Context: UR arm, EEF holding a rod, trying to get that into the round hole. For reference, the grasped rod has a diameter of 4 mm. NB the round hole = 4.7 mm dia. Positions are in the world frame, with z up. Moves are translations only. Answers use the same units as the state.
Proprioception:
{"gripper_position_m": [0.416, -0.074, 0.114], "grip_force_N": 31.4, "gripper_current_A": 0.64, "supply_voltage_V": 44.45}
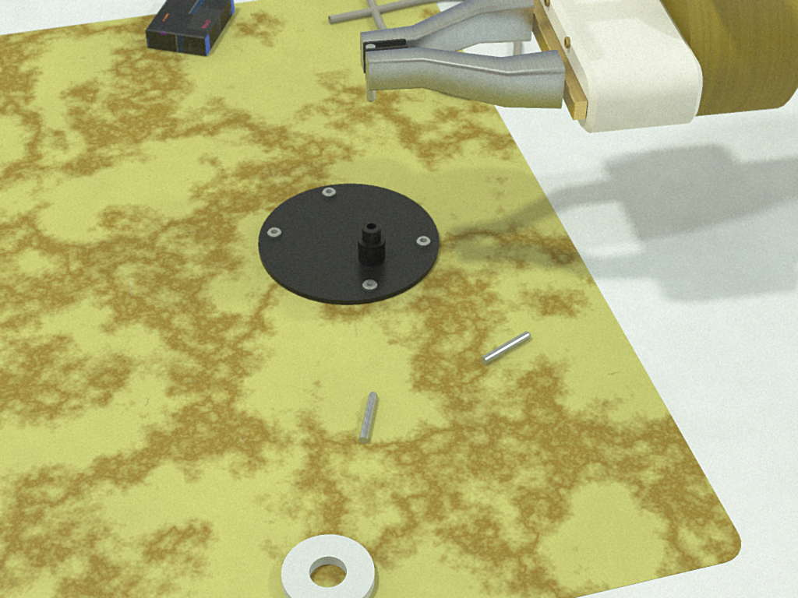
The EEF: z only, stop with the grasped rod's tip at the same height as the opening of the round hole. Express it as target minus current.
[0.000, 0.000, -0.071]
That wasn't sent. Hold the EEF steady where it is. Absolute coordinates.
[0.416, -0.074, 0.114]
